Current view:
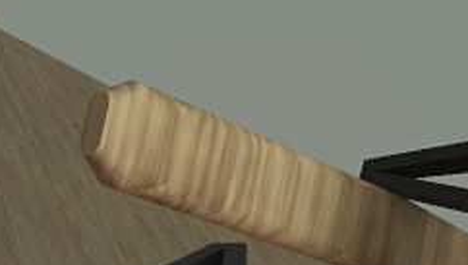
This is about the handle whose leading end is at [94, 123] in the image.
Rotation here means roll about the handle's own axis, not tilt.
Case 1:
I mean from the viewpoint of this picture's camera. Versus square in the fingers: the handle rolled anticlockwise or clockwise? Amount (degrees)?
5 degrees anticlockwise
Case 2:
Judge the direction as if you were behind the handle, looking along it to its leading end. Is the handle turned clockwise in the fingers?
yes
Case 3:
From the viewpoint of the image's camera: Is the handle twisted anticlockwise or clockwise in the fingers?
anticlockwise
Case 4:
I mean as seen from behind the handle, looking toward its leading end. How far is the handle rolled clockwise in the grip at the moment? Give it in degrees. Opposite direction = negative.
+5
